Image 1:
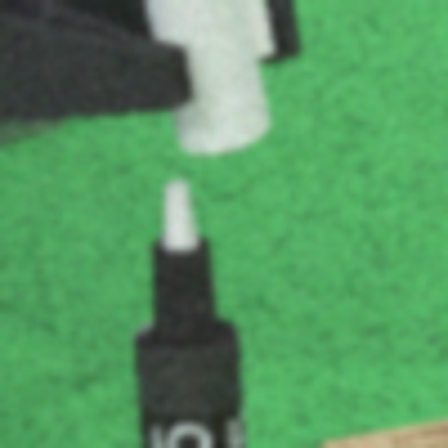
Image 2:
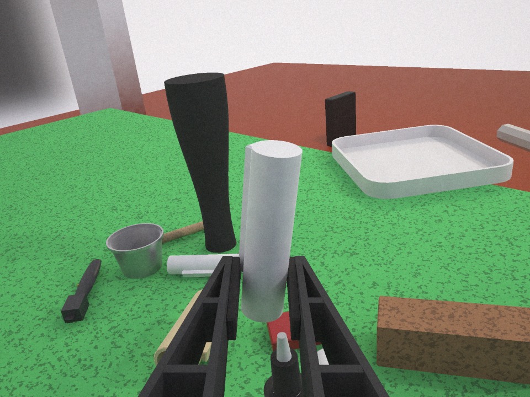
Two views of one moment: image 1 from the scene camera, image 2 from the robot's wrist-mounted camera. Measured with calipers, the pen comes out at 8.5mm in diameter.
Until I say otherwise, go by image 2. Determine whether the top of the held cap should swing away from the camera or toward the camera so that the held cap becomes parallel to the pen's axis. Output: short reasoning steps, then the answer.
If it were straight, the held cap would be seen about 52° from end-on
It's seen about 50° from end-on
Its top leans 52 - 50 = 2° toward the camera, so its lower end points away from the camera
Final answer: away
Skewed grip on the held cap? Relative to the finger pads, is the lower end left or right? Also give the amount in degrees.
left, 4°
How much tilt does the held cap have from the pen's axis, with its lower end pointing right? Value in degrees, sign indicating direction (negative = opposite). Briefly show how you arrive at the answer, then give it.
Lower end at [261, 308]
30 mm back along its center line: [270, 213]
If it were straight, that would be at [249, 212]
The difference has a component of 20.7 px right
At about 4.02 px/mm, that's 20.7 / 4.02 = 5.1 mm
Its top leans asin(5.1 / 30) = 10° that way, so its lower end points left
Final answer: -10
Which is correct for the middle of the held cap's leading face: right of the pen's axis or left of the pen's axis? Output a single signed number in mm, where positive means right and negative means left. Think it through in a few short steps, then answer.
Lower end at [261, 308], pen at [281, 335]
Gap along the axis ≈ 6.2 mm
Pushed straight on, it lands at [264, 326]
Its miss has a component of 16.4 px left
Scale that way ≈ 3.59 px/mm
Offset = 16.4 / 3.59 = 4.6 mm
Final answer: -4.6
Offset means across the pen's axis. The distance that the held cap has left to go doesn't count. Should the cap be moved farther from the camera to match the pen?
No
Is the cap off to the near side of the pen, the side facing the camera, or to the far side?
far
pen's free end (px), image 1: [176, 184]
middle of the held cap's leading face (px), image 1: [225, 134]
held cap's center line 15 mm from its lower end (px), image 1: [199, 21]
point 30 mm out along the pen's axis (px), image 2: [271, 240]
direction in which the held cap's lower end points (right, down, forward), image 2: [-0.08, 0.89, 0.45]
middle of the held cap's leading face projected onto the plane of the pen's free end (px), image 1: [227, 182]
